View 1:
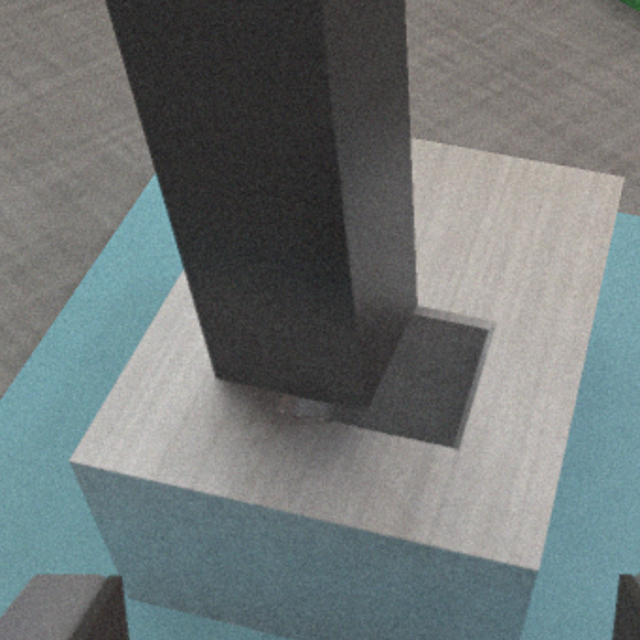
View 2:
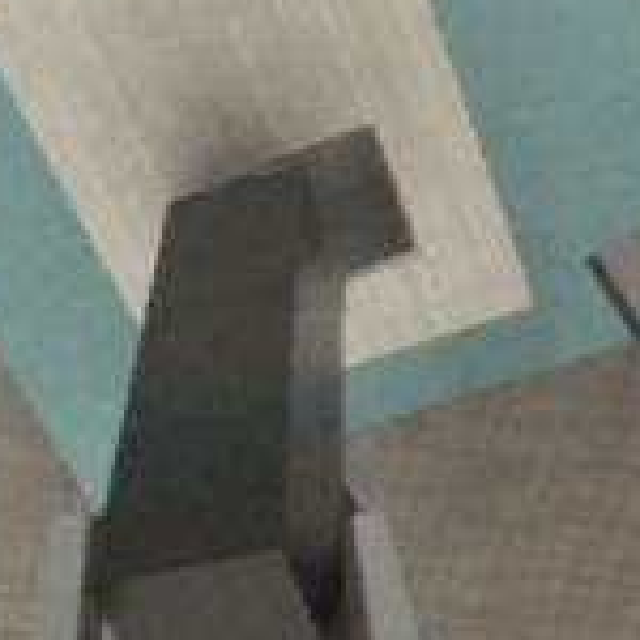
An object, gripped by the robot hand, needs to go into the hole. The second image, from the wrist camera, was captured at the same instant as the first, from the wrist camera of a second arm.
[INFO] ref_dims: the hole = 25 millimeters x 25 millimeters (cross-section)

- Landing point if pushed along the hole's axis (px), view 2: [257, 238]
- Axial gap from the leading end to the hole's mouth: 1 mm

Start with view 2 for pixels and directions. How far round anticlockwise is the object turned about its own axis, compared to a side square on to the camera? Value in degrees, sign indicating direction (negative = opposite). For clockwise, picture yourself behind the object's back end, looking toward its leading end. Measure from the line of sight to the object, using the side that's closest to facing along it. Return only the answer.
23

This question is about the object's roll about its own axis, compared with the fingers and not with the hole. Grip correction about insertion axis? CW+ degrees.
+20°

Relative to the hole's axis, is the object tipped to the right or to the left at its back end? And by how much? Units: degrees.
Left, 4°

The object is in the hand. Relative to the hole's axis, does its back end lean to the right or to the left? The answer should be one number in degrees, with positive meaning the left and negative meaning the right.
4
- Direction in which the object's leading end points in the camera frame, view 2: [0.08, -0.59, 0.81]
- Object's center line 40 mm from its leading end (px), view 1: [278, 79]
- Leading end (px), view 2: [257, 241]
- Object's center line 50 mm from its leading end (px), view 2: [238, 430]
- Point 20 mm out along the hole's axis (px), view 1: [393, 254]
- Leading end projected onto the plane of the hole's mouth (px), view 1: [319, 345]
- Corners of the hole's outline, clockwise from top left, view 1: [335, 293], [489, 324], [453, 443], [284, 406]

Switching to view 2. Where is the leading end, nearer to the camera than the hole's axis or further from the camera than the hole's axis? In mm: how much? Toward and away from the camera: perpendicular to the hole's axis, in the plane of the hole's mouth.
Further, 3 mm

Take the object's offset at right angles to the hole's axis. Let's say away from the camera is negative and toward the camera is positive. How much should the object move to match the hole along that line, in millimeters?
+3 mm

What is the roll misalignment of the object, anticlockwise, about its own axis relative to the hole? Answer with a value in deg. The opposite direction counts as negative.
-4

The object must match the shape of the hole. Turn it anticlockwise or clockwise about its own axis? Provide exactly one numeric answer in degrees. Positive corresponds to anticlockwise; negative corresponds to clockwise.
4

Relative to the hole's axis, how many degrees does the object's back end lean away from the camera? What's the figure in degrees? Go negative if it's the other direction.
1
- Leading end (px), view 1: [319, 340]
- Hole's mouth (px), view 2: [322, 218]
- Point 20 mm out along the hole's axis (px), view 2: [329, 282]
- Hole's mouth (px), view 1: [391, 363]

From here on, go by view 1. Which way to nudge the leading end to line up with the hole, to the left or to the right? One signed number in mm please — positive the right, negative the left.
11
